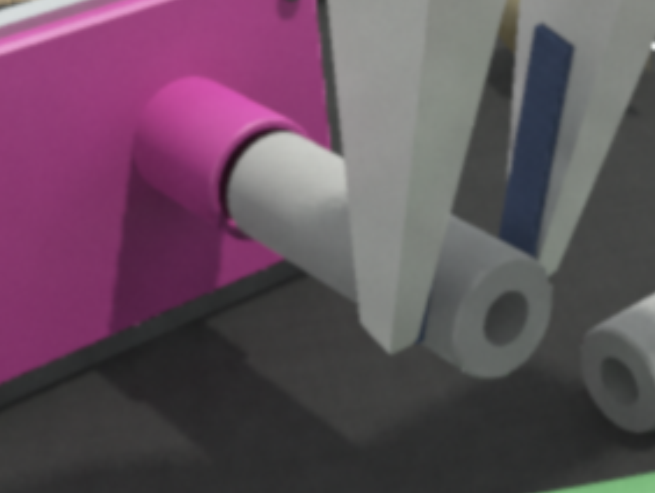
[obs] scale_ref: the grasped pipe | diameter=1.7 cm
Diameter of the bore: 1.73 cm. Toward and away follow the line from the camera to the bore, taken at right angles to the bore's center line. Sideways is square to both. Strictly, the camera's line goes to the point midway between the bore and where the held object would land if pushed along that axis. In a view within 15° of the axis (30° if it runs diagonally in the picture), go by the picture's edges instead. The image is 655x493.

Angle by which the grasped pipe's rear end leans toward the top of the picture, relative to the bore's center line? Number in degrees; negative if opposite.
-0.1

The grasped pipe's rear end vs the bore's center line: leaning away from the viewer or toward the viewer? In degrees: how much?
away, 0.1°
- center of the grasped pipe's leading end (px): (274, 185)
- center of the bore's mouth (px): (264, 180)
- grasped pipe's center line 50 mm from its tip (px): (489, 309)
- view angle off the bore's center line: 39.8°
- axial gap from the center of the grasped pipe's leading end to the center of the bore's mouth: 3 mm
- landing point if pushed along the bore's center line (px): (264, 179)
